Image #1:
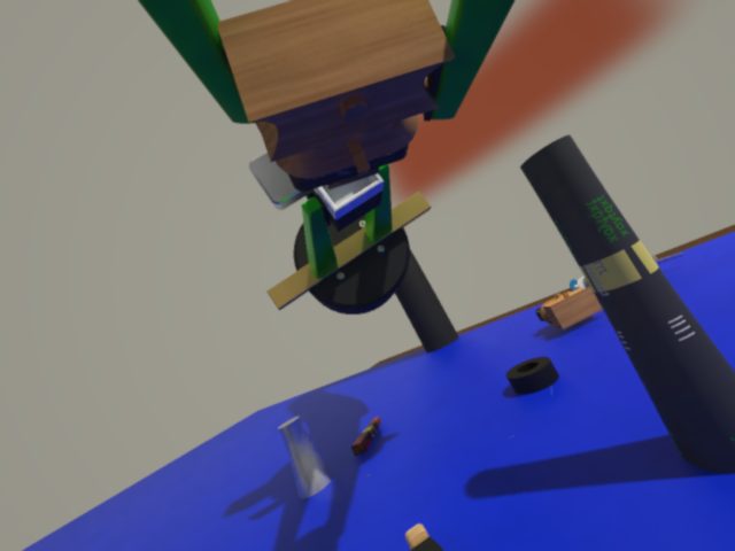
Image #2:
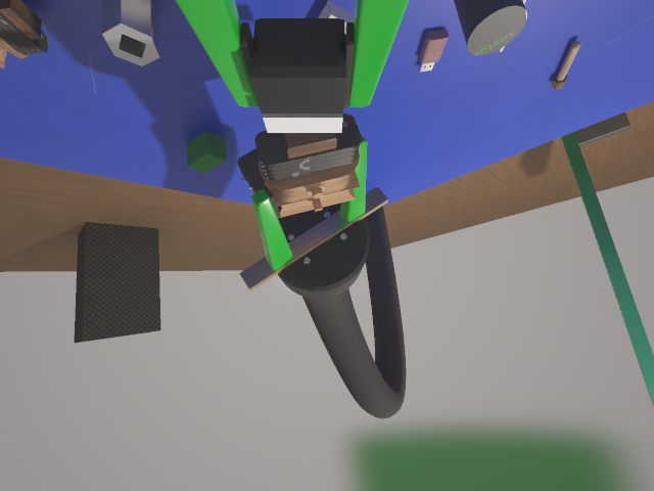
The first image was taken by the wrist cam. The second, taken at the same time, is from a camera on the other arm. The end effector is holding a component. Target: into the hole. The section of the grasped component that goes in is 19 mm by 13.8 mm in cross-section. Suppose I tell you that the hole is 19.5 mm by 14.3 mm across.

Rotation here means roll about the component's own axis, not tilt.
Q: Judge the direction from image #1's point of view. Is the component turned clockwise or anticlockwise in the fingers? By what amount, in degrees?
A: anticlockwise, 19 degrees
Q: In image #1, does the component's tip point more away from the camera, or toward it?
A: away
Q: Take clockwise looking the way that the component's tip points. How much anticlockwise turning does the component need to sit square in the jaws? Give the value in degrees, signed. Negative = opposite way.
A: -19
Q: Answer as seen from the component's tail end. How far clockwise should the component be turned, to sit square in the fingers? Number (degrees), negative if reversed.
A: 19
